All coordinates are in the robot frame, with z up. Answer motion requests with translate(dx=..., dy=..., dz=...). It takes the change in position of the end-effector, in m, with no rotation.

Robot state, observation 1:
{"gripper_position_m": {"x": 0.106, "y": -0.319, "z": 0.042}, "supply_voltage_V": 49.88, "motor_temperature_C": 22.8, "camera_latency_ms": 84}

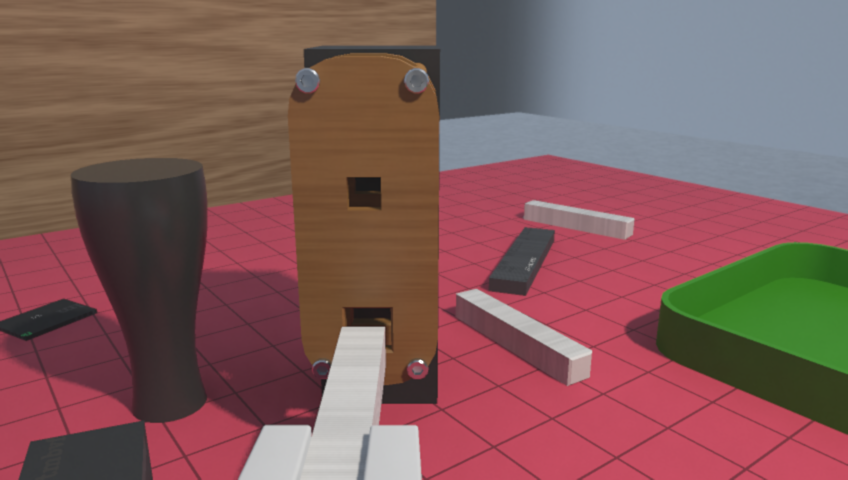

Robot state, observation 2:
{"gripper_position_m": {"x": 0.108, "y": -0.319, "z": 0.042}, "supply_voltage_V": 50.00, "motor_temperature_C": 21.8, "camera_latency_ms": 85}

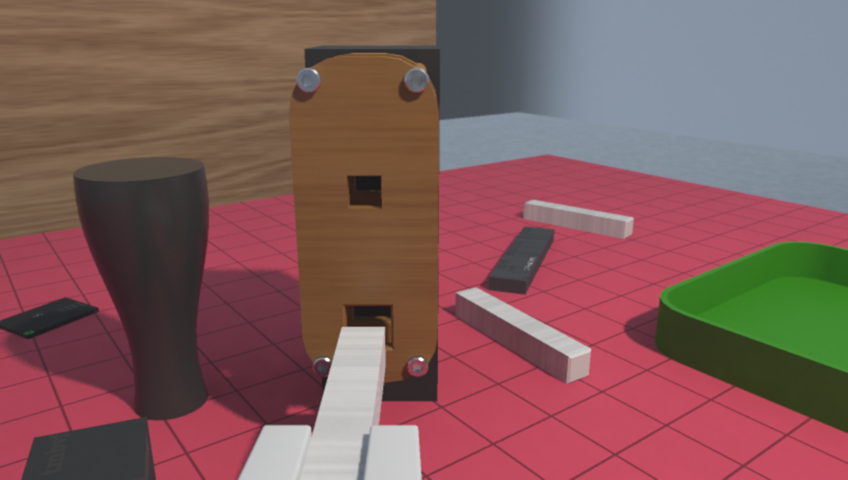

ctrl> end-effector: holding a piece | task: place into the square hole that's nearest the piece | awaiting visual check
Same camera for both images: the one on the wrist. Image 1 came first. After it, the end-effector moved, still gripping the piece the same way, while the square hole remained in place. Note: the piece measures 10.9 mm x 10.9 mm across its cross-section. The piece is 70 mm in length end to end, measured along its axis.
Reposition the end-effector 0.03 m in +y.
translate(dx=0.000, dy=0.030, dz=0.000)

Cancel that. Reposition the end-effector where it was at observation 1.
translate(dx=-0.002, dy=0.000, dz=0.000)

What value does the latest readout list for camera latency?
85 ms
